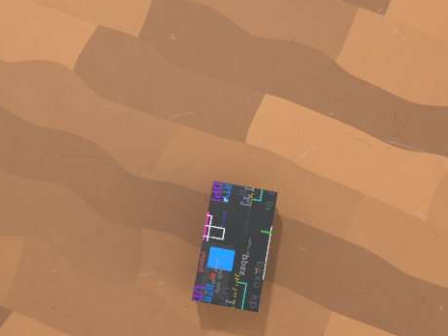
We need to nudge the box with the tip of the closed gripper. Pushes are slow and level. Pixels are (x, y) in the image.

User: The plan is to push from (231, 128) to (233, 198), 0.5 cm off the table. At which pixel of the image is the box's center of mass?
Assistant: (234, 244)

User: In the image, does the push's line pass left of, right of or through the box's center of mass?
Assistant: Through it

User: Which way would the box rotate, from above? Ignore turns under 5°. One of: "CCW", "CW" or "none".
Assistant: none
